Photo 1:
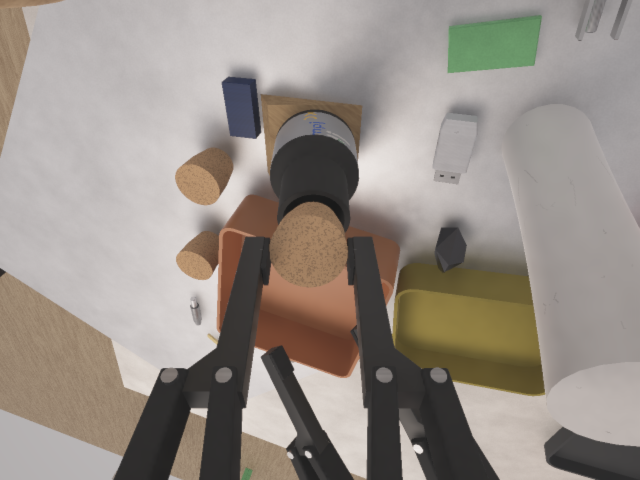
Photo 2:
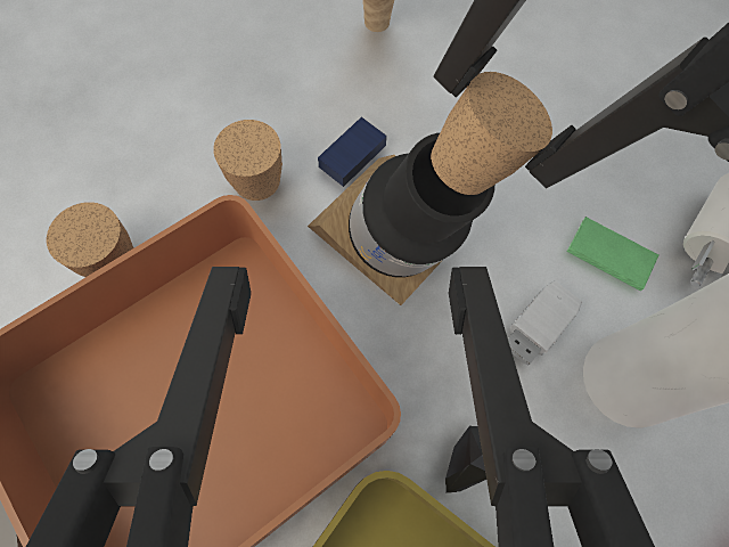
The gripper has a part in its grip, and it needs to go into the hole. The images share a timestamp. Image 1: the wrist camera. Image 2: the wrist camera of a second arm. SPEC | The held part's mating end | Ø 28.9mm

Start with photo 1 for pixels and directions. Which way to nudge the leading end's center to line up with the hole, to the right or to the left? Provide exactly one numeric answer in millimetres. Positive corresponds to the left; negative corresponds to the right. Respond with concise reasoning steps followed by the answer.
Leading end at (312, 226), hole at (313, 220)
Gap along the axis ≈ 6.7 mm
Pushed straight in, it lands at (313, 217)
Its miss has a component of 0.7 px to the left
Scale that way ≈ 2.13 px/mm
Offset = 0.7 / 2.13 = 0.3 mm
So: -0.3
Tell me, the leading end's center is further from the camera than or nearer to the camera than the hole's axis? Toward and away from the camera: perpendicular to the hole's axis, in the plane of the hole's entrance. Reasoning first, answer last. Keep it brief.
Photo 1: leading end at (312, 226), hole at (313, 220)
Photo 2: leading end at (460, 166), hole at (451, 176)
Let g be the gap along the axis, d the offset away from photo 1's camera, and s the offset to the right in photo 1
s ≈ -0.3 mm
In photo 1 it looks 2.8 mm out along the axis: 0.62 g + 0.79 d = 2.8
In photo 2 it looks 4.7 mm out along the axis: 0.49 g - 0.87 d + 0.01 s = 4.7
Solving: g = 6.6 mm, d = -1.7 mm
So: nearer
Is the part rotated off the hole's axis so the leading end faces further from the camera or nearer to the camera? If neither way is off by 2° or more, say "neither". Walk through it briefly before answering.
If it were straight, the part would be seen about 39° from end-on
It's seen about 21° from end-on
Its tail end leans 39 - 21 = 18° nearer to the camera, so its leading end points further from the camera
So: further
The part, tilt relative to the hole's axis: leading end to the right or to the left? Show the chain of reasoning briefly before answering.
Leading end at (312, 226)
20 mm back along its center line: (309, 243)
If it were straight, that would be at (312, 256)
The difference has a component of 2.6 px to the left
At about 2.42 px/mm, that's 2.6 / 2.42 = 1.1 mm
Its tail end leans asin(1.1 / 20) = 3° that way, so its leading end points to the right
So: right
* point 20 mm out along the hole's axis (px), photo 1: (313, 248)
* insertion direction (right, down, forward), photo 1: [0.00, -0.66, 0.75]
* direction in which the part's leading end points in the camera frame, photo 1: [0.04, -0.38, 0.92]
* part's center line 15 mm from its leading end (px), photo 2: (485, 139)
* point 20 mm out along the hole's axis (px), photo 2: (473, 155)
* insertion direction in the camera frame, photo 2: [-0.22, 0.19, 0.96]
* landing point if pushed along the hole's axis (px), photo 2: (453, 173)
